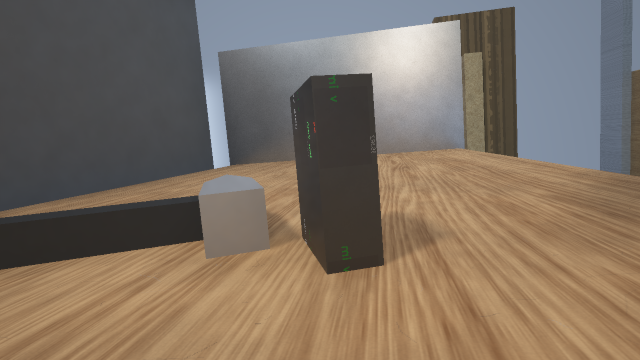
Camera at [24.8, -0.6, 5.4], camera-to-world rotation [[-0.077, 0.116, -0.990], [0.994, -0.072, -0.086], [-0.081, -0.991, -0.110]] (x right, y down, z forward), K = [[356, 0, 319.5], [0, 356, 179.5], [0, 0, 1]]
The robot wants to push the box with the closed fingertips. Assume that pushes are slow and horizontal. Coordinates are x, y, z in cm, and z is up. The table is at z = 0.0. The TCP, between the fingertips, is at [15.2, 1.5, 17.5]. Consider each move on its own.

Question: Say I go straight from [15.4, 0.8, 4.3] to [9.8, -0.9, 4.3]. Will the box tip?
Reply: No

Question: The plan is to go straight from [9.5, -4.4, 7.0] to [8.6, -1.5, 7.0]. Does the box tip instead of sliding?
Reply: Yes.

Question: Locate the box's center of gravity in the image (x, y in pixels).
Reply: [330, 170]
